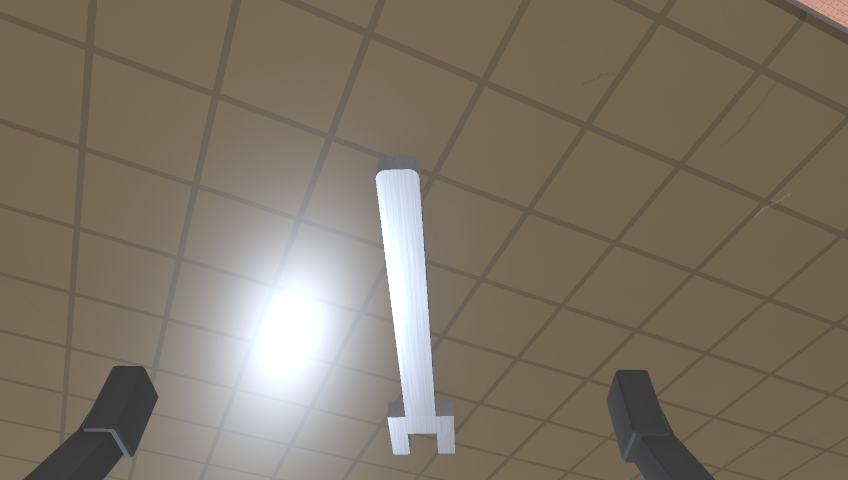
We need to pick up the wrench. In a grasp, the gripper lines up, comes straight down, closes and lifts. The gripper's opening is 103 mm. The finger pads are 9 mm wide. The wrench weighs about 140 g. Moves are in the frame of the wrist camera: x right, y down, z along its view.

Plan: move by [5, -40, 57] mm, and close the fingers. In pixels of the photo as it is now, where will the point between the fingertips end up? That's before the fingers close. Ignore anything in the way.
[408, 216]

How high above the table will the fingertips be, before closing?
5 mm

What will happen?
It's held firmly, and lifts cleanly.
